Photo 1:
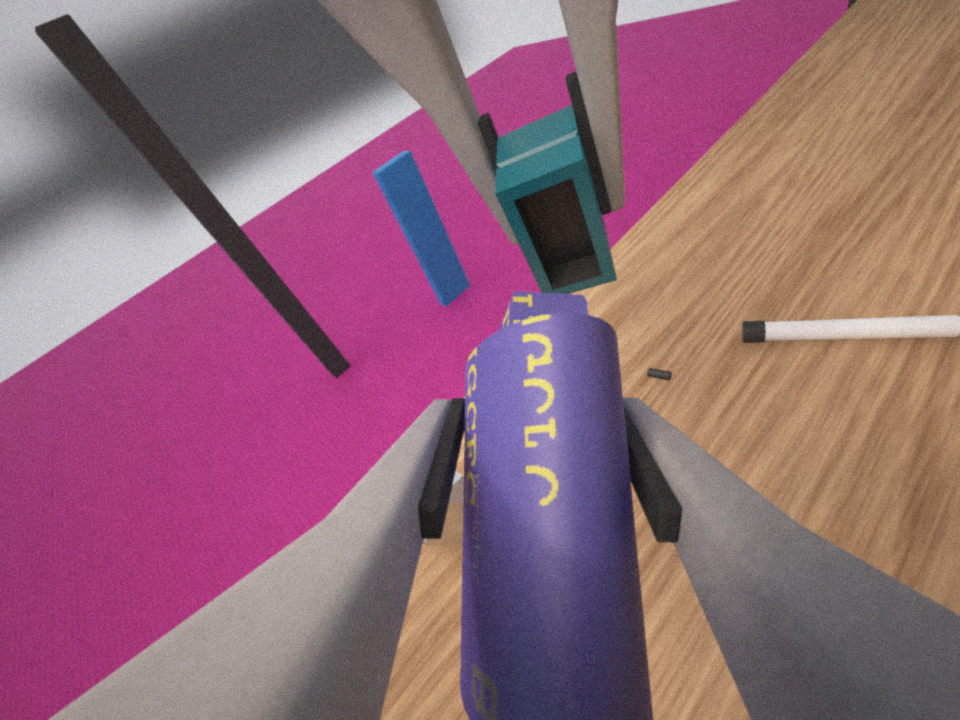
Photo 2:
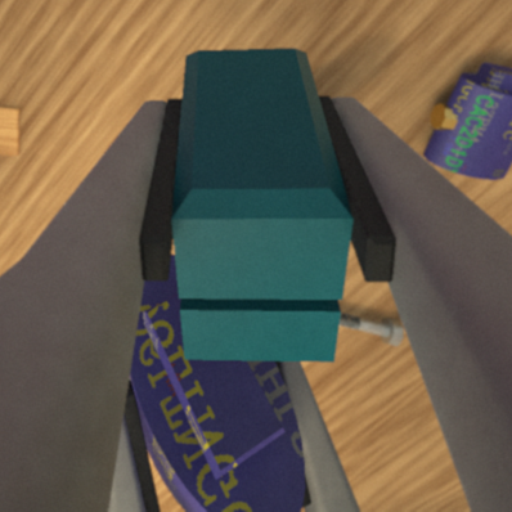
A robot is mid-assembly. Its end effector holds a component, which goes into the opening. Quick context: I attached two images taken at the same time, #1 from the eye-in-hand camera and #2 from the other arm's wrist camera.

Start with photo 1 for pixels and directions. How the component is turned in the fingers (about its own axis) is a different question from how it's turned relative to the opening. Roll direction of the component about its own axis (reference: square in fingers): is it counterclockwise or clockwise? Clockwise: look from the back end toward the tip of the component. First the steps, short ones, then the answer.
Across its tip, its midline runs from (502, 321) to (561, 324)
Square in the fingers, that would run from (501, 323) to (562, 322)
So it's rolled about 10° clockwise
So: Clockwise
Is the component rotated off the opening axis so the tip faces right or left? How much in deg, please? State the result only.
2° right
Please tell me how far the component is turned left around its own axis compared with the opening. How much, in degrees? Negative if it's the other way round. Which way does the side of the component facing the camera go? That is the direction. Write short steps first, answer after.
Across its tip, its midline runs from (502, 321) to (561, 324)
Matched to the opening, that would run from (504, 327) to (561, 317)
So it's rolled about 31° right
So: -31
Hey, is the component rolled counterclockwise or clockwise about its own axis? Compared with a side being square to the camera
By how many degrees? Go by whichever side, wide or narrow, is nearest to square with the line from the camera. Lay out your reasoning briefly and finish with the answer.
Across its tip, its midline runs from (502, 321) to (561, 324)
Square to the camera, that would run from (501, 324) to (562, 321)
So it's rolled about 13° clockwise
So: 13° clockwise
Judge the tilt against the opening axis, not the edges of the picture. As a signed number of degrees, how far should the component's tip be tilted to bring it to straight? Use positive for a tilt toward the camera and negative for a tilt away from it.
-20°
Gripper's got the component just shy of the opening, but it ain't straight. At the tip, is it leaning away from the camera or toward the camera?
Toward
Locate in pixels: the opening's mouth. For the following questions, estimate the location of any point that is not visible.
(561, 240)
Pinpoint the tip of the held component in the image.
(532, 322)
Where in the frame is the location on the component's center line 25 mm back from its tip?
(536, 464)
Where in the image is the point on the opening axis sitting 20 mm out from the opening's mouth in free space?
(568, 307)
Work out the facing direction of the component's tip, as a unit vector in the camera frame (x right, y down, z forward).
[0.01, -0.95, 0.30]
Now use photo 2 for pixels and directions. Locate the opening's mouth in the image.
(251, 251)
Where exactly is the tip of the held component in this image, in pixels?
(210, 366)
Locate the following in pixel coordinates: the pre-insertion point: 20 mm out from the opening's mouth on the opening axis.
(250, 338)
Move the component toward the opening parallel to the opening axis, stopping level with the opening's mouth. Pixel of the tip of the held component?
(205, 266)
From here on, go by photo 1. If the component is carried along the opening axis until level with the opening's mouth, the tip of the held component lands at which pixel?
(529, 241)
